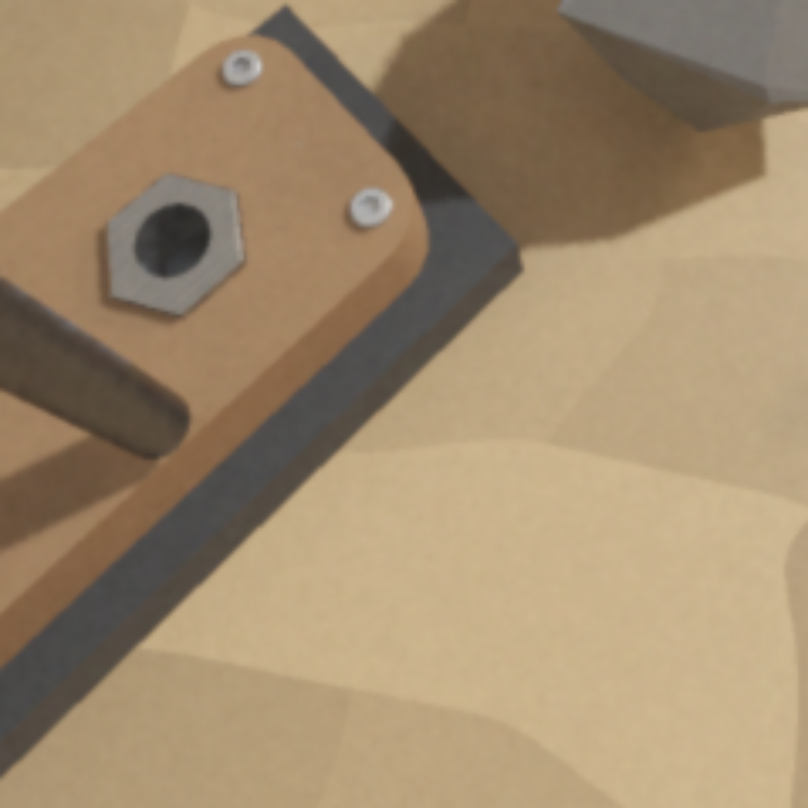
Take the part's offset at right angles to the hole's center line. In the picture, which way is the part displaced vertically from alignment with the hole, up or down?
Down
